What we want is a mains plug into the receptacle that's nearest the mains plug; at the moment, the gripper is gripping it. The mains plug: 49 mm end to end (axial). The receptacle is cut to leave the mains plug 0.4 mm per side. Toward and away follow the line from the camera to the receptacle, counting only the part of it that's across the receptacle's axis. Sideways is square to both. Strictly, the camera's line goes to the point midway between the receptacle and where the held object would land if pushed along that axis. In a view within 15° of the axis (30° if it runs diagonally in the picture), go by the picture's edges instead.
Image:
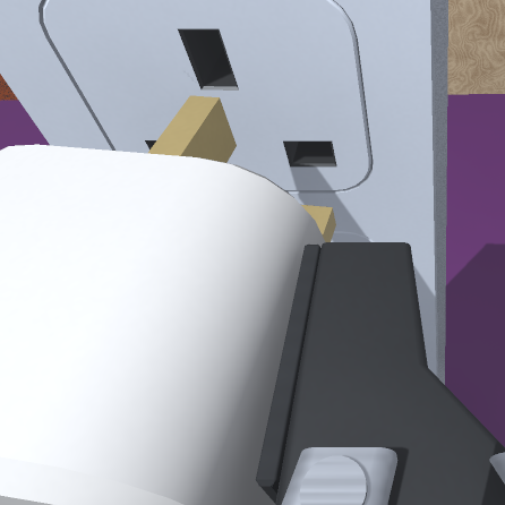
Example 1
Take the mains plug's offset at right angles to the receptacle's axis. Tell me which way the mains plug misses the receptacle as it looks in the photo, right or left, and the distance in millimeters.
Right, 3.6 millimeters
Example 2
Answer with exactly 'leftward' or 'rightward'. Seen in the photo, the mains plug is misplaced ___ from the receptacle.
rightward
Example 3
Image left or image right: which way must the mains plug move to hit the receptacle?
Image left
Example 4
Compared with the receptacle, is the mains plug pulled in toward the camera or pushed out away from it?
Pushed out
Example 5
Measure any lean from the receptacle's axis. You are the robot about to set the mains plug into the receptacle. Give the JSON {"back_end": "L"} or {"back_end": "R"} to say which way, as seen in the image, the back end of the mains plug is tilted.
{"back_end": "L"}
